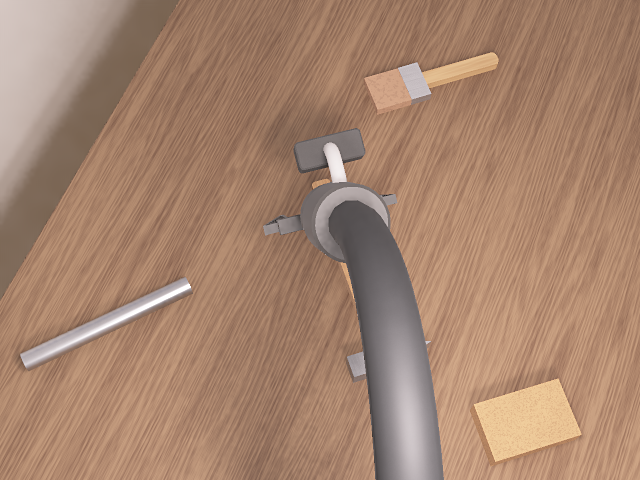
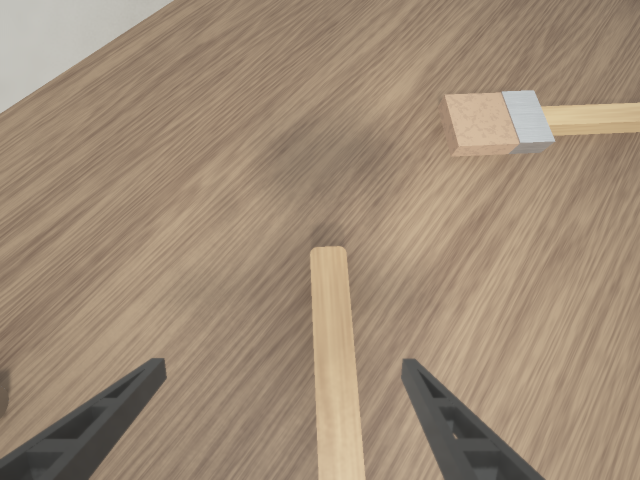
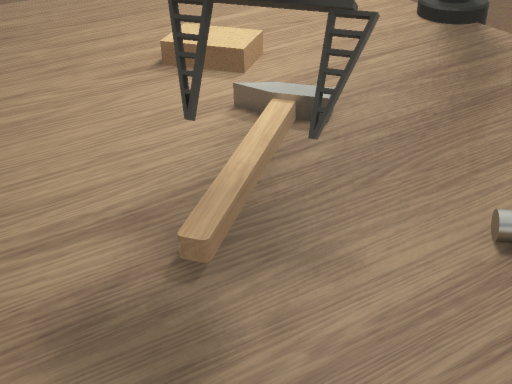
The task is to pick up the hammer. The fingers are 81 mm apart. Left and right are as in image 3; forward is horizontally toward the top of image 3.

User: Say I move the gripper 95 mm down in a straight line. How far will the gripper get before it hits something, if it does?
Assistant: About 66 mm
